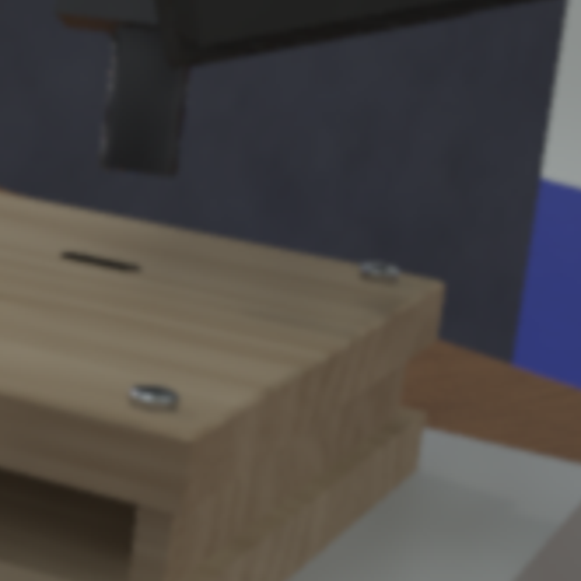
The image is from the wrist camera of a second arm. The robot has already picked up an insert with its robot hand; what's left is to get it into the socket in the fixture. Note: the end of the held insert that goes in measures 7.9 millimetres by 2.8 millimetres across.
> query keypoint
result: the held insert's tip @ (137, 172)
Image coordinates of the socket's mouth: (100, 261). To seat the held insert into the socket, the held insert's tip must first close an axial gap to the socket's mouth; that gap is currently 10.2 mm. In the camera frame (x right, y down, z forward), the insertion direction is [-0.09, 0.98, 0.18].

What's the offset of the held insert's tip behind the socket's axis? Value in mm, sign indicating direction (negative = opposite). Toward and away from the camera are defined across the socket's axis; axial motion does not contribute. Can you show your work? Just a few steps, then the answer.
Lower end at (137, 172), socket at (100, 261)
Gap along the axis ≈ 10.2 mm
Pushed straight in, it lands at (125, 270)
Its miss has a component of 5.3 px toward the viewer
Scale that way ≈ 2.16 px/mm
Offset = 5.3 / 2.16 = 2.5 mm
Answer: -2.5

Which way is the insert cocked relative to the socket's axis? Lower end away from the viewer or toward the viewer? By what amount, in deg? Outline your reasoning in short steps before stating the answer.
If it were straight, the insert would be seen about 80° from end-on
It's seen about 91° from end-on
Its top leans 91 - 80 = 11° away from the viewer, so its lower end points toward the viewer
Answer: toward, 11°

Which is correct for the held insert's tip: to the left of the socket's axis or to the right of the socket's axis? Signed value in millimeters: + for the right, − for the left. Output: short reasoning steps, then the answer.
Lower end at (137, 172), socket at (100, 261)
Gap along the axis ≈ 10.2 mm
Pushed straight in, it lands at (125, 270)
Its miss has a component of 26.1 px to the right
Scale that way ≈ 9.87 px/mm
Offset = 26.1 / 9.87 = 2.6 mm
Answer: +2.6

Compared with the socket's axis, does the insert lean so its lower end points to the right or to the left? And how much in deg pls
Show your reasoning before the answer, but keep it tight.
Lower end at (137, 172)
10 mm back along its center line: (150, 74)
If it were straight, that would be at (149, 75)
The difference has a component of 1.2 px to the right
At about 10.07 px/mm, that's 1.2 / 10.07 = 0.1 mm
Its top leans asin(0.1 / 10) = 1° that way, so its lower end points to the left
Answer: left, 1°

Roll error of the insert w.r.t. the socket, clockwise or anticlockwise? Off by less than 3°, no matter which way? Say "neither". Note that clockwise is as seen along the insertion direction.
anticlockwise

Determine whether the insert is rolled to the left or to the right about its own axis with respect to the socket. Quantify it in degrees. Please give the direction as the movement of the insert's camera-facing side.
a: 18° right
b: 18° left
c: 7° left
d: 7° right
a

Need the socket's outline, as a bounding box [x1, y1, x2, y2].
[58, 252, 142, 271]

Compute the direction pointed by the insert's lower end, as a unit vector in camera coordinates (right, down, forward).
[-0.13, 0.99, -0.01]

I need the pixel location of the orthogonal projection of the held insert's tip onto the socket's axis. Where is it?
(111, 165)
